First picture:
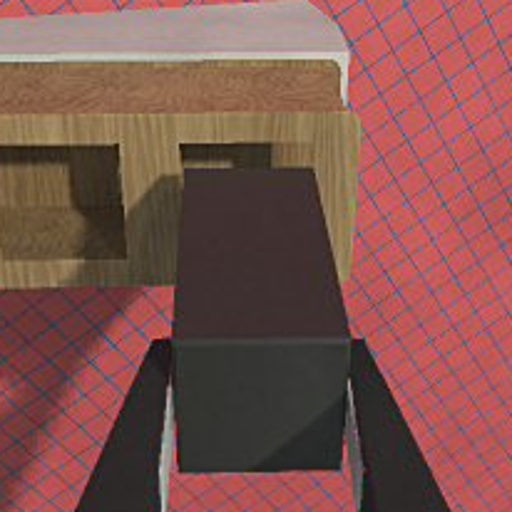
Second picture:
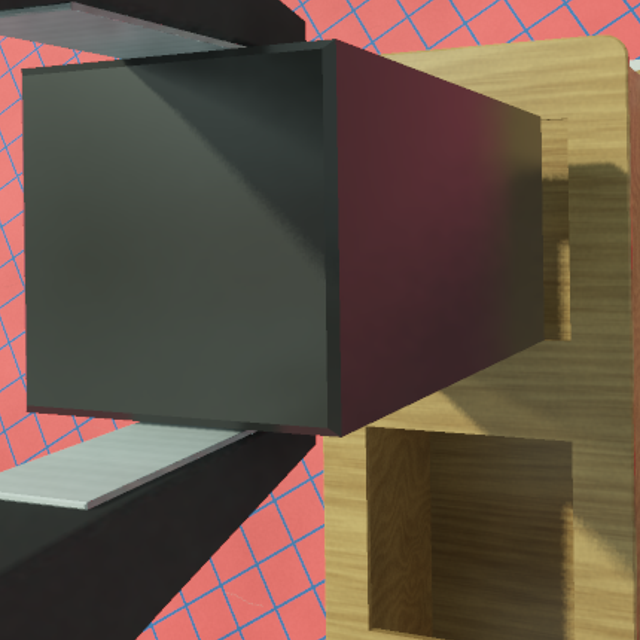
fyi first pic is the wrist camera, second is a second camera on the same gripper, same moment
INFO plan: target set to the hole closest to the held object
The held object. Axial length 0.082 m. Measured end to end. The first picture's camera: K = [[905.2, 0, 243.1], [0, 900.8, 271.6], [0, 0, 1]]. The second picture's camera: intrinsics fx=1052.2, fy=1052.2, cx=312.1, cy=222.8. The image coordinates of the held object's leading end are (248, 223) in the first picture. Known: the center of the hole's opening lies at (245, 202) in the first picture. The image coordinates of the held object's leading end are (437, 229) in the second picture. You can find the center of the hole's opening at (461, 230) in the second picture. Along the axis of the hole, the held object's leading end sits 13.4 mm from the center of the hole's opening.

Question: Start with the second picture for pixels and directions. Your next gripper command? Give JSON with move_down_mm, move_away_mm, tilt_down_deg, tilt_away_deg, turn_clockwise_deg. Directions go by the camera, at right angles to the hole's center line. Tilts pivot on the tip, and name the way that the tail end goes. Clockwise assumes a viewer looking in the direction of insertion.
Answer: {"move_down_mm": 0.4, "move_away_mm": 0.1, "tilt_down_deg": 0, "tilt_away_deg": 0, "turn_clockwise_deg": 0}
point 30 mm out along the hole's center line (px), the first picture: (248, 252)
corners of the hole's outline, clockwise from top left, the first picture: (178, 143), (312, 142), (307, 256), (183, 258)
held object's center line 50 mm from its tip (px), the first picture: (254, 323)
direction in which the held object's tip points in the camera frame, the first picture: [-0.03, -0.51, 0.86]
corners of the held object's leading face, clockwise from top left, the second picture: (343, 133), (536, 123), (539, 333), (346, 327)
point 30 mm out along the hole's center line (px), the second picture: (402, 233)
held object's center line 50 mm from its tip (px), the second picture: (308, 234)
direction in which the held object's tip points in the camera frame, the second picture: [0.42, -0.01, 0.91]
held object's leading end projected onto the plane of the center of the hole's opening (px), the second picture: (461, 228)
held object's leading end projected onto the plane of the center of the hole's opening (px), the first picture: (247, 202)
